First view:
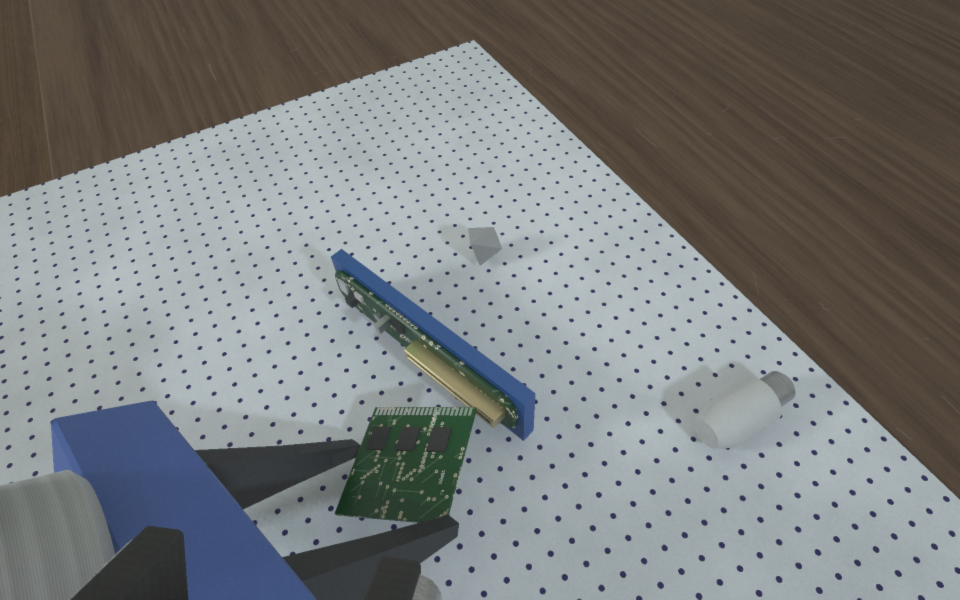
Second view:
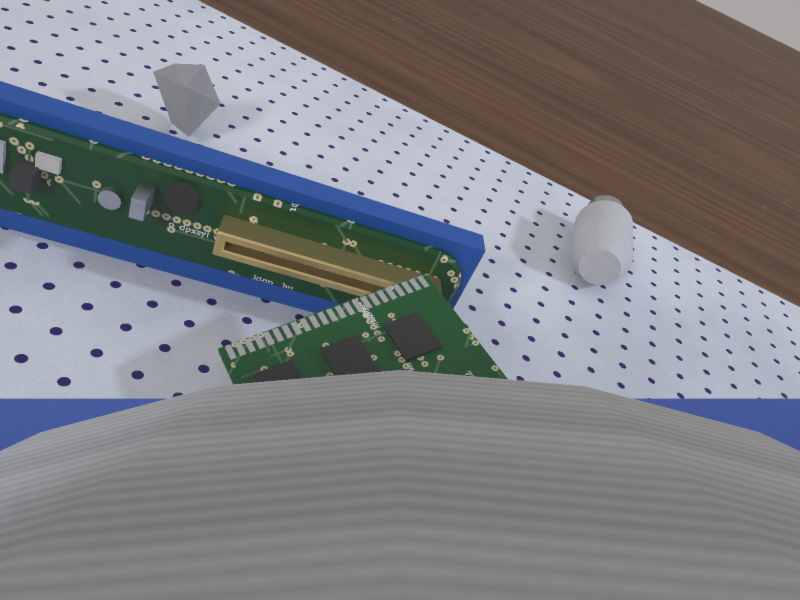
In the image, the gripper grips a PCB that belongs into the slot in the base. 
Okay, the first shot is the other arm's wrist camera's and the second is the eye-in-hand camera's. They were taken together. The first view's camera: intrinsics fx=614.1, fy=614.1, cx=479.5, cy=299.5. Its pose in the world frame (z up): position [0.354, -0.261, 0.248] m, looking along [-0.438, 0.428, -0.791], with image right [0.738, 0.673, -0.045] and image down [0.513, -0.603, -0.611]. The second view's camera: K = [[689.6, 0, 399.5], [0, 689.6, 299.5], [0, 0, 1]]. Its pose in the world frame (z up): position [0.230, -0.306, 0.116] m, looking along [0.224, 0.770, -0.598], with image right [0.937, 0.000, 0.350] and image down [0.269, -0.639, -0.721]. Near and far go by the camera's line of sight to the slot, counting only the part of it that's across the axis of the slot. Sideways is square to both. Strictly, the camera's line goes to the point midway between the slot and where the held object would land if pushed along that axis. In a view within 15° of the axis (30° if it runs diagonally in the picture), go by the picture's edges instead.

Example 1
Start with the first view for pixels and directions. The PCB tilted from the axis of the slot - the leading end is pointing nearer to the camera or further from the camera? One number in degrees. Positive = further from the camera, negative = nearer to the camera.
16

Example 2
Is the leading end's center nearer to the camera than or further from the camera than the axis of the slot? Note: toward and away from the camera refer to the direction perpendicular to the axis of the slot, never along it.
Nearer

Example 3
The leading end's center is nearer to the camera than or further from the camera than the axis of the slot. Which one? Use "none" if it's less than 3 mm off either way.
none

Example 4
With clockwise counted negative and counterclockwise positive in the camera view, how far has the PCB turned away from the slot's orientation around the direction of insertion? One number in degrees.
+20°

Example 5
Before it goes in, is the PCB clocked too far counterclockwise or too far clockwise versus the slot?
counterclockwise

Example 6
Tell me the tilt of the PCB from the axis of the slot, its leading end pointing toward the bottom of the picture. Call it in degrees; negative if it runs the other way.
-25

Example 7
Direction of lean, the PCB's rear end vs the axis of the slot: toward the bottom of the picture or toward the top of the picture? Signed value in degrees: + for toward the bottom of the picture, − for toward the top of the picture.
25
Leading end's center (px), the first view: (424,407)
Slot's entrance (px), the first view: (447,387)
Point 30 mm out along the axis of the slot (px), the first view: (395,437)
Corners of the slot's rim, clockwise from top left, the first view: (407,354), (489,420), (489,423), (408,357)
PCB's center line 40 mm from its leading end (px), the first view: (394,500)
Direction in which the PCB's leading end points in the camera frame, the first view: [0.23, -0.75, 0.62]
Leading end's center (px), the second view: (327,310)
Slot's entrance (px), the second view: (329,277)
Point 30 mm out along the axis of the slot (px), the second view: (317,371)
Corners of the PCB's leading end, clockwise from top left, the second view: (219,347), (423,273), (422,278), (220,352)
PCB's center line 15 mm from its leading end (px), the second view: (358,361)
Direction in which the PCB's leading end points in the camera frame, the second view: [-0.47, -0.66, 0.58]
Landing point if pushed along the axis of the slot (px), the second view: (332,272)
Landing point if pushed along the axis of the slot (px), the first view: (446,386)
